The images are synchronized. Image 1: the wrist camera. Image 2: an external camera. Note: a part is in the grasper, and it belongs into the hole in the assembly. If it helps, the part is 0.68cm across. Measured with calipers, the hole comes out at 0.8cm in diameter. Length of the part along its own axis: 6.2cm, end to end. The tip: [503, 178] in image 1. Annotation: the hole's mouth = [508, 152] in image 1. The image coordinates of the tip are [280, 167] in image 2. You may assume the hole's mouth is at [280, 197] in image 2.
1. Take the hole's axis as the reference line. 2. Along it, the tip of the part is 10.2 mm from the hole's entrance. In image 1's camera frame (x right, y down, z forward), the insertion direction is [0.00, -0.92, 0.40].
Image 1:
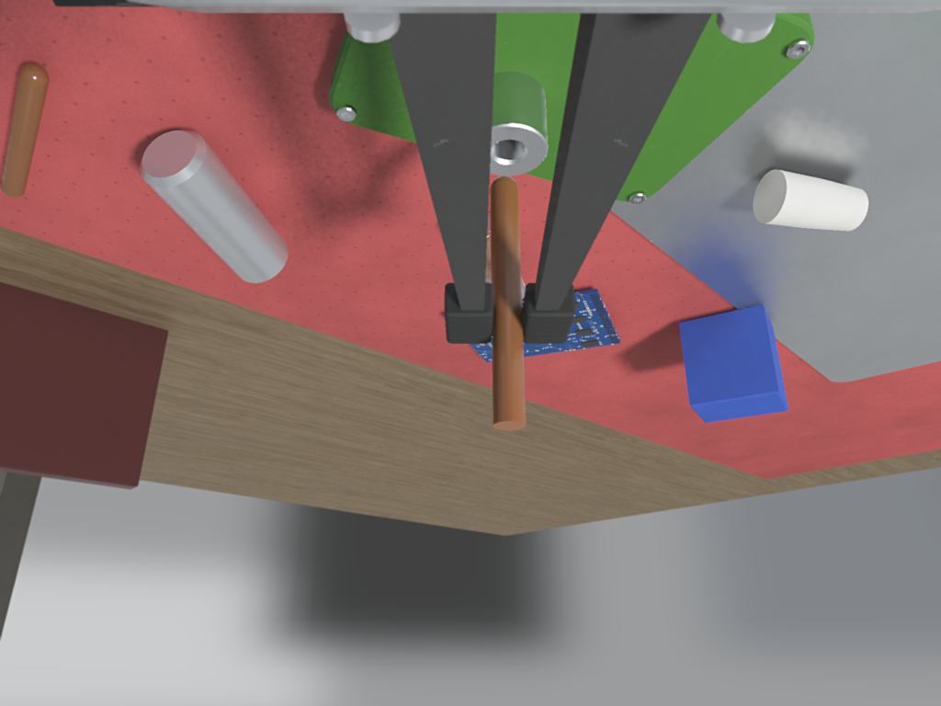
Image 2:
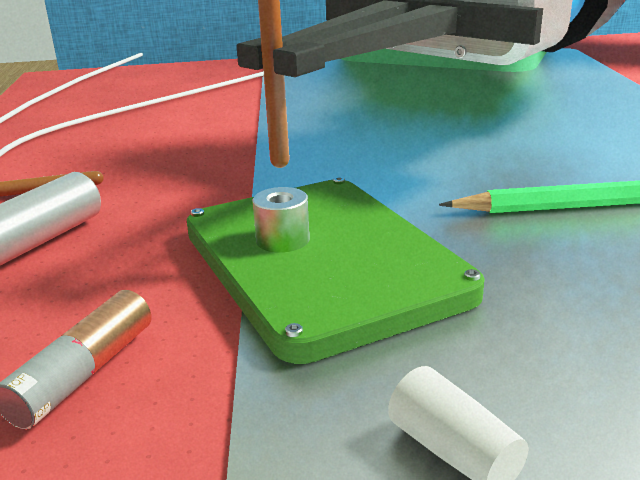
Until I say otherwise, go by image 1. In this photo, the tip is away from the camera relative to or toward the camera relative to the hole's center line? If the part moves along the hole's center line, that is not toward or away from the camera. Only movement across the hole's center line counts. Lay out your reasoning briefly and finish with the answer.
Image 1: tip at [503, 178], hole at [508, 152]
Image 2: tip at [280, 167], hole at [280, 197]
Let g be the gap along the axis, d the offset away from image 1's camera, and s the offset to the right in image 1
s ≈ -1.4 mm
In image 1 it looks 6.1 mm out along the axis: 0.77 g + 0.64 d = 6.1
In image 2 it looks 10.6 mm out along the axis: 0.92 g - 0.3 d - 0.27 s = 10.6
Solving: g = 10.2 mm, d = -2.8 mm
Answer: Toward

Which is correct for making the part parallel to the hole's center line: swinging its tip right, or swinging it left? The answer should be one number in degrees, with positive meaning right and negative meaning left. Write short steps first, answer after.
Tip at [503, 178]
50 mm back along its center line: [508, 371]
If it were straight, that would be at [507, 371]
The difference has a component of 1.0 px right
At about 4.7 px/mm, that's 1.0 / 4.7 = 0.2 mm
Its tail end leans asin(0.2 / 50) = 0° that way
Answer: 0

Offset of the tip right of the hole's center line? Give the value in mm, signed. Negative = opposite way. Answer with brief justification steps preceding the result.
Tip at [503, 178], hole at [508, 152]
Gap along the axis ≈ 10.2 mm
Pushed straight in, it lands at [503, 145]
Its miss has a component of 5.5 px left
Scale that way ≈ 4.02 px/mm
Offset = 5.5 / 4.02 = 1.4 mm
Answer: -1.4

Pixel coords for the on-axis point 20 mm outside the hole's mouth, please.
[510, 219]

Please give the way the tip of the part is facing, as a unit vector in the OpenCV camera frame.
[0.00, -0.92, 0.39]

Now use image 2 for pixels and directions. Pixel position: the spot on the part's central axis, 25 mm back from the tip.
[275, 97]

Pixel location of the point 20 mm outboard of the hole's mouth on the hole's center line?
[276, 143]

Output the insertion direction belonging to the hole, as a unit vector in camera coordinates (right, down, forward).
[0.04, 0.89, 0.46]

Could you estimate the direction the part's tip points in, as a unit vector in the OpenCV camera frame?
[0.04, 0.88, 0.47]

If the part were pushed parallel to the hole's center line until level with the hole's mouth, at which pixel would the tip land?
[282, 193]
